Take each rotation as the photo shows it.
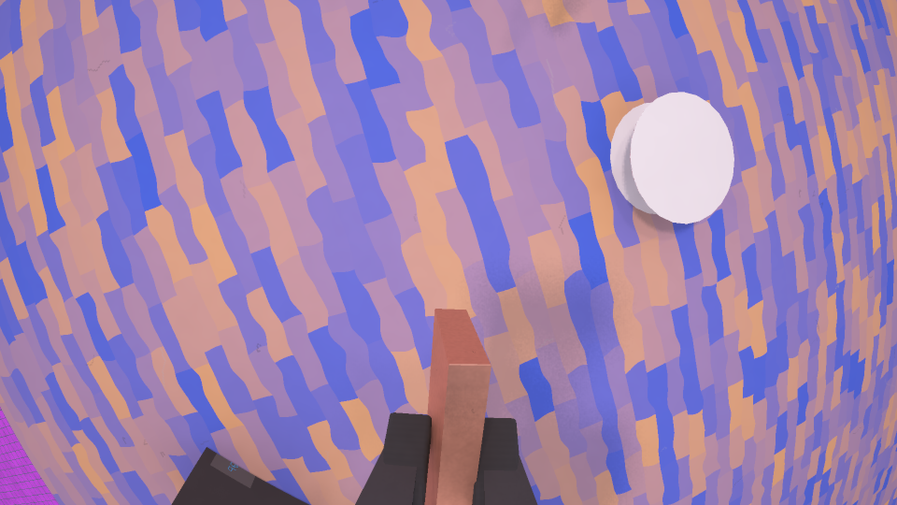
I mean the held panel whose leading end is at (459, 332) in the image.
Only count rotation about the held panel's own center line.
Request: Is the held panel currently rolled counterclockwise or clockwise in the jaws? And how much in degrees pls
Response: Counterclockwise, 8°

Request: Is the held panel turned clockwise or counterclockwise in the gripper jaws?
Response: Counterclockwise
